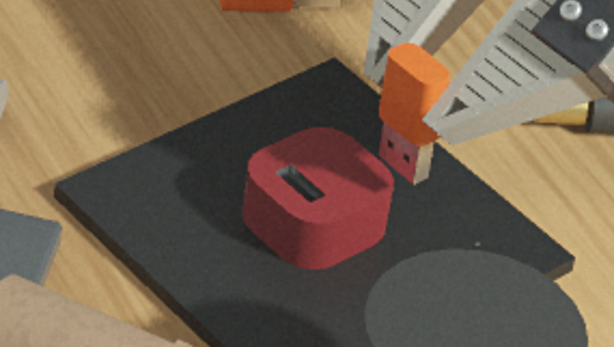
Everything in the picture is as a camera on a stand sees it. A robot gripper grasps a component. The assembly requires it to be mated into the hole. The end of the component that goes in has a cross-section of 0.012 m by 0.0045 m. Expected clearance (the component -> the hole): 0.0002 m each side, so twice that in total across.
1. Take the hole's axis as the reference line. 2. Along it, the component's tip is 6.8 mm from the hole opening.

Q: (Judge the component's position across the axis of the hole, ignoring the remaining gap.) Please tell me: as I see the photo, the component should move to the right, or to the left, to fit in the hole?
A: To the left
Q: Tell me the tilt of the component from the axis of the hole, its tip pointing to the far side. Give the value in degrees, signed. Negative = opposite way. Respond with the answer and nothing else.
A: -0.4
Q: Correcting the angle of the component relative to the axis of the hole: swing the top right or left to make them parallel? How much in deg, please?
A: 1.4° right
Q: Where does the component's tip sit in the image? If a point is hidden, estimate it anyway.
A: (403, 166)
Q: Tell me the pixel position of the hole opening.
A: (300, 183)
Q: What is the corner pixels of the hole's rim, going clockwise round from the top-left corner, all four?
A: (274, 171), (291, 164), (326, 195), (310, 203)
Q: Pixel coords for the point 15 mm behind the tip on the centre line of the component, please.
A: (411, 115)
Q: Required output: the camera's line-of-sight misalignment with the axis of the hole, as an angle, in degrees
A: 48.5
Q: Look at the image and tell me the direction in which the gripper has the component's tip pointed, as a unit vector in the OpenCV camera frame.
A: [-0.03, 0.75, 0.66]
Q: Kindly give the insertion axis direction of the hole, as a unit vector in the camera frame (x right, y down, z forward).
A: [-0.05, 0.74, 0.66]
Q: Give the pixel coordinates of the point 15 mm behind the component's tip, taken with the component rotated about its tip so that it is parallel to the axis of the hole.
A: (412, 115)
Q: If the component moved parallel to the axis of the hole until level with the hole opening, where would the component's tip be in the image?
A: (398, 189)
